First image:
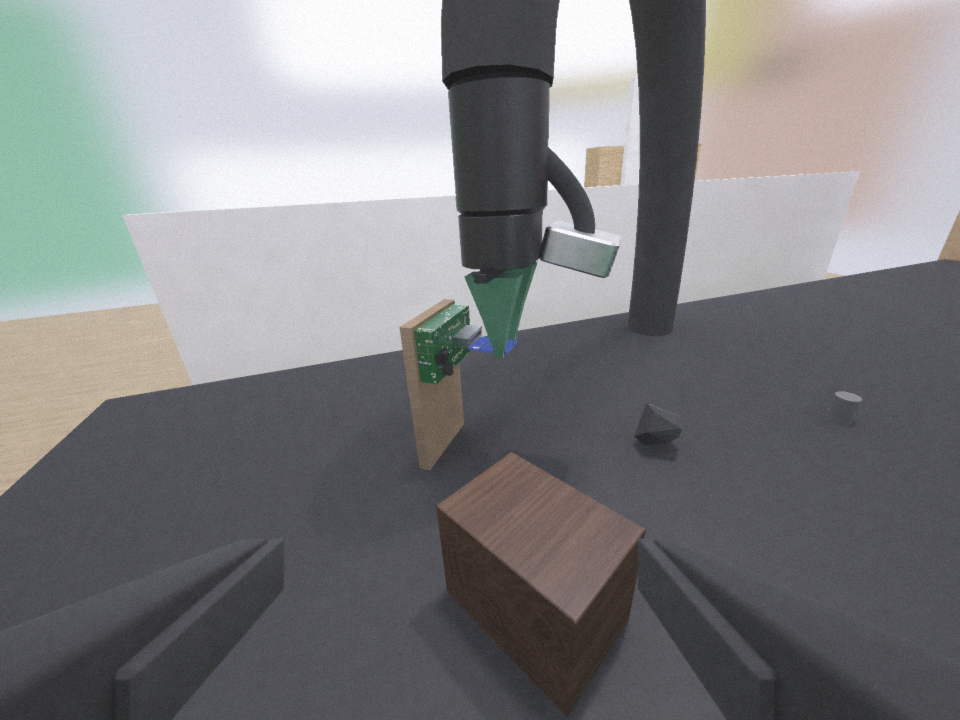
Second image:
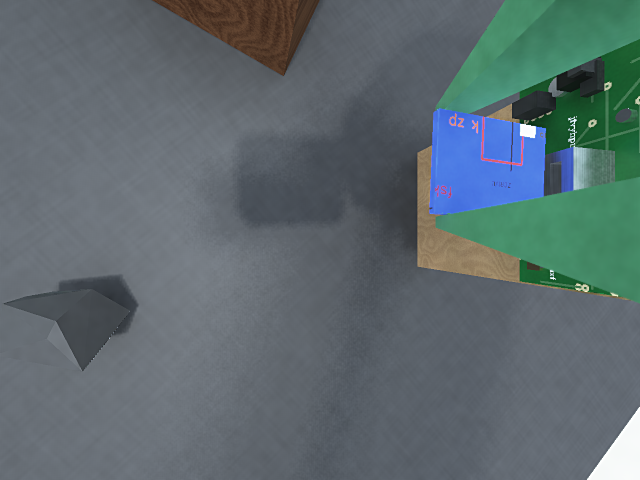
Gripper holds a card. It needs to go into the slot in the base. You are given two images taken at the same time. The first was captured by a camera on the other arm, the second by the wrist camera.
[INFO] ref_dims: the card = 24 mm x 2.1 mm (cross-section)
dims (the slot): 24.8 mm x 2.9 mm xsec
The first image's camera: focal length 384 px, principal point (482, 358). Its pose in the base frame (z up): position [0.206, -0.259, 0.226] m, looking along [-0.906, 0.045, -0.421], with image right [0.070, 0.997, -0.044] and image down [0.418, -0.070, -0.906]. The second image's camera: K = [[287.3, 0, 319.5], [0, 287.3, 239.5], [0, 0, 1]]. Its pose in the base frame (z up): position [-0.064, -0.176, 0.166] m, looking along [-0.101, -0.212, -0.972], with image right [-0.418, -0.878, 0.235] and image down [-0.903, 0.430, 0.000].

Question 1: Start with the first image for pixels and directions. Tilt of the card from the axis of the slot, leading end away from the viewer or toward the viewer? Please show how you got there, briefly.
If it were straight, the card would be seen about 68° from end-on
It's seen about 65° from end-on
Its rear end leans 68 - 65 = 3° toward the viewer, so its leading end points away from the viewer
So: away
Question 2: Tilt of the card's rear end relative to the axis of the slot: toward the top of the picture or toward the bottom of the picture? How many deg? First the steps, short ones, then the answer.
Leading end at (474, 343)
30 mm back along its center line: (509, 347)
If it were straight, that would be at (510, 347)
The difference has a component of 0.1 px toward the bottom of the picture
At about 1.29 px/mm, that's 0.1 / 1.29 = 0.1 mm
Its rear end leans asin(0.1 / 30) = 0° that way
So: 0 deg
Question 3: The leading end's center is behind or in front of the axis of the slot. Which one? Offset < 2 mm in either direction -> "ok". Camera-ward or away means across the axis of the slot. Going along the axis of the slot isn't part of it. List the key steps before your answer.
The first image: leading end at (474, 343), slot at (475, 337)
The second image: leading end at (540, 176), slot at (555, 210)
Let g be the gap along the axis, d the offset away from the first image's camera, and s the offset downward in the first image
s ≈ 5.0 mm
In the first image it looks 0.1 mm out along the axis: 0.93 g + 0.37 d = 0.1
In the second image it looks -8.8 mm across the axis (down is positive): 0.96 d - 0.28 s = -8.8
Solving: g = 3.2 mm, d = -7.7 mm
So: in front
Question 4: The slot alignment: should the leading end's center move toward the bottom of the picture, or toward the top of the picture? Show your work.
Leading end at (474, 343), slot at (475, 337)
Gap along the axis ≈ 3.1 mm
Pushed straight in, it lands at (471, 342)
Its miss has a component of 6.1 px toward the bottom of the picture
Scale that way ≈ 1.22 px/mm
Offset = 6.1 / 1.22 = 5.0 mm
So: up
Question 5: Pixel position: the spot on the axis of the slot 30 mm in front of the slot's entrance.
(510, 340)
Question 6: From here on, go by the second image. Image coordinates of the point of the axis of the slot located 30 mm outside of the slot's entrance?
(455, 207)
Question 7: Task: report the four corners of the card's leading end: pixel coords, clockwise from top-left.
(538, 131), (546, 128), (542, 221), (534, 222)
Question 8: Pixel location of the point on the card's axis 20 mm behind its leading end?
(476, 167)
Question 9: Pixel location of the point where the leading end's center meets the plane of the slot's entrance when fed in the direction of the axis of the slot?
(550, 176)
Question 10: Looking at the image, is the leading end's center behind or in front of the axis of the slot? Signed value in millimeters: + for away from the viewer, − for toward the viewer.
3.2
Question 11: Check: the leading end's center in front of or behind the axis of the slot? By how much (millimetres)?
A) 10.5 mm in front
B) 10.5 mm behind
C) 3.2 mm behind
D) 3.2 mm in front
C
